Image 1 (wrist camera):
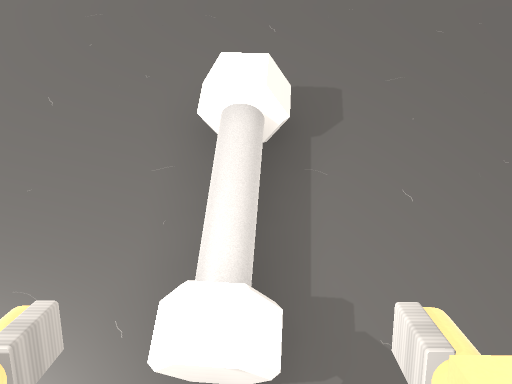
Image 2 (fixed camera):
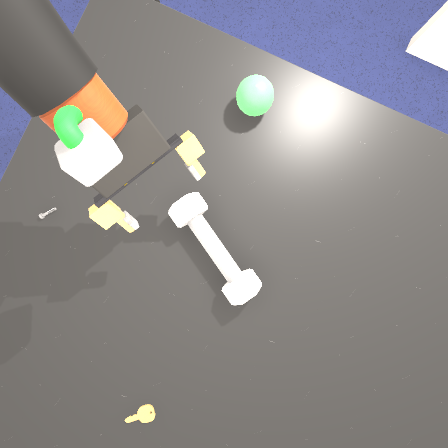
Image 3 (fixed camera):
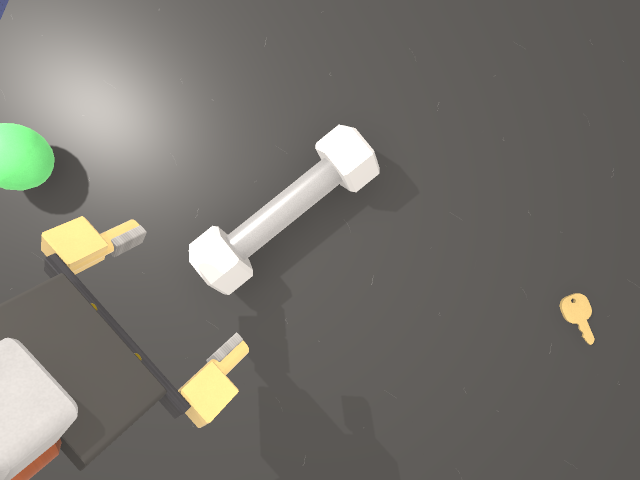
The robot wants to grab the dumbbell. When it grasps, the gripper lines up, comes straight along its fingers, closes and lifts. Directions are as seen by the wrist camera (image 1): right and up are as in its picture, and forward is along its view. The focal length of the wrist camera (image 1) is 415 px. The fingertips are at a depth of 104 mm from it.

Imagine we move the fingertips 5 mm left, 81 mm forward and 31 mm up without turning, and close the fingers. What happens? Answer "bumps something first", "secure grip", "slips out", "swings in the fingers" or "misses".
slips out
